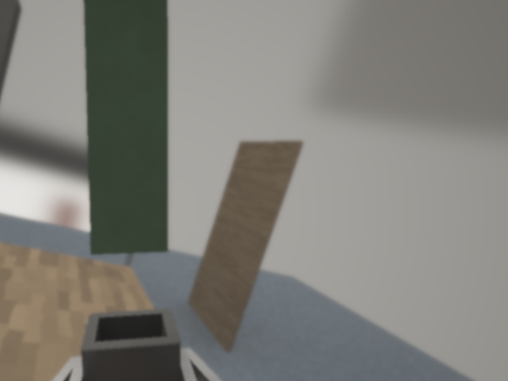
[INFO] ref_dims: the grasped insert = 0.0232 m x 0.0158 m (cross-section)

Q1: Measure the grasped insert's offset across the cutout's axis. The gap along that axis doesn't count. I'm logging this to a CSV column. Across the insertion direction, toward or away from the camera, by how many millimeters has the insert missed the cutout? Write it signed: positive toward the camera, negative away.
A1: 5.4
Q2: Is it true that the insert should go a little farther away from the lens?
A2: Yes
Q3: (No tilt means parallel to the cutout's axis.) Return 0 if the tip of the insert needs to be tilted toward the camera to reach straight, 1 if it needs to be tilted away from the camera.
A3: 1
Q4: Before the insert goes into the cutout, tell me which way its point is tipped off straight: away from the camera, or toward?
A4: Toward
